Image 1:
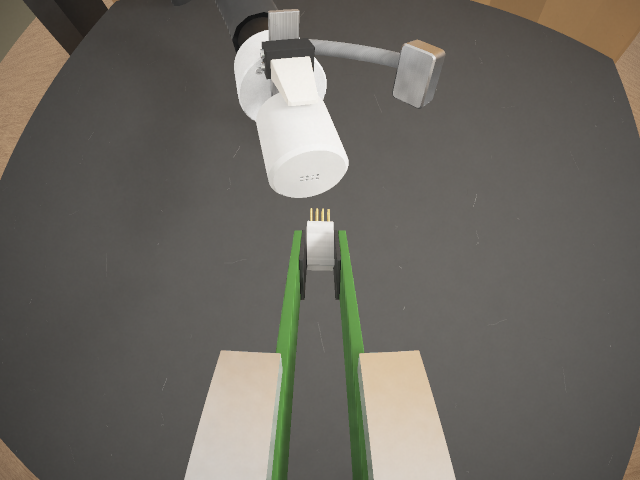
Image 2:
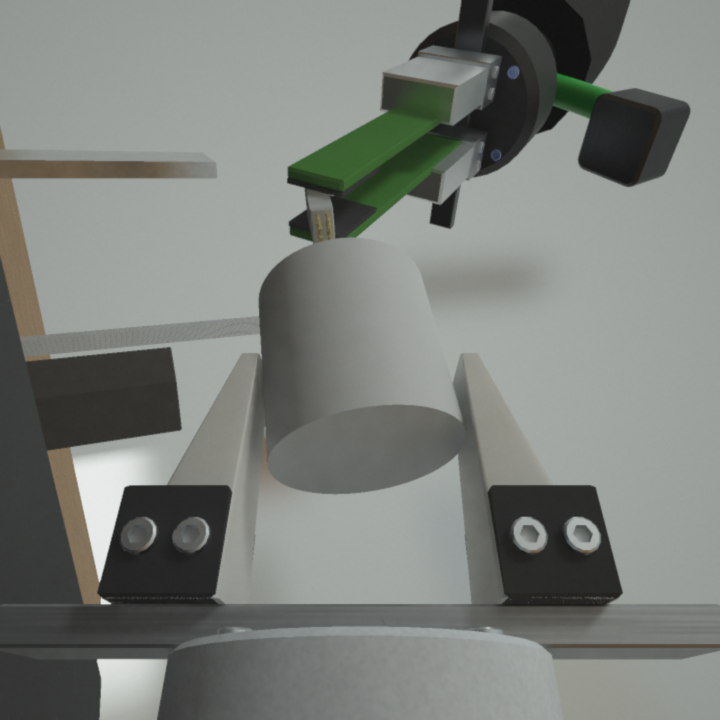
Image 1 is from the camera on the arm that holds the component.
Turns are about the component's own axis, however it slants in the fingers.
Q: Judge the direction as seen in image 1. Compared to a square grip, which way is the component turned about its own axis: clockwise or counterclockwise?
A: Clockwise
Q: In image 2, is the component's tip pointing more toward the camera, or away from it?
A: Toward
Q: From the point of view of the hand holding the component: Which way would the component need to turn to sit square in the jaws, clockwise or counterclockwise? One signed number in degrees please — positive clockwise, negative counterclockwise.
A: -5
